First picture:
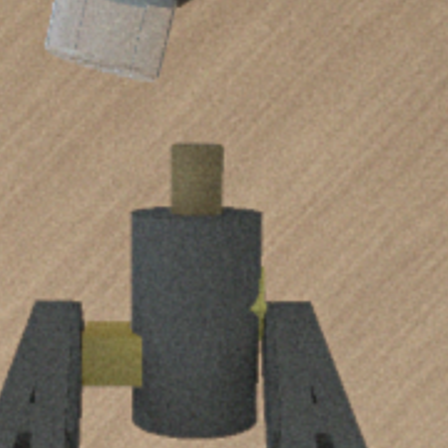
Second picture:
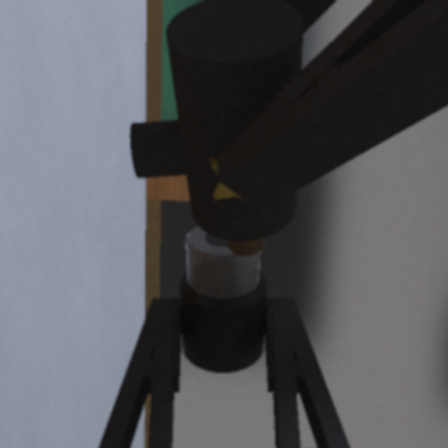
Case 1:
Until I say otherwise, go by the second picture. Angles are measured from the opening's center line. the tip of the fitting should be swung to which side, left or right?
left
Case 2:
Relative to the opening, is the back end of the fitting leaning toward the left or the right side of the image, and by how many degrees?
Toward the left side, 4 degrees
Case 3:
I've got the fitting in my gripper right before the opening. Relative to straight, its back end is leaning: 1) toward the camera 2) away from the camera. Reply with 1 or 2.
1
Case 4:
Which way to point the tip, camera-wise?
Toward the camera.
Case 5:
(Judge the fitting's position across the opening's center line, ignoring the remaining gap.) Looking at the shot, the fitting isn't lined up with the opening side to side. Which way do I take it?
Left
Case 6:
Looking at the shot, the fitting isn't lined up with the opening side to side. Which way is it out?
Right
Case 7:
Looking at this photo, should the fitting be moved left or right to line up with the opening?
It should be moved left.
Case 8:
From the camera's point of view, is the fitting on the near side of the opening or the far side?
The near side.
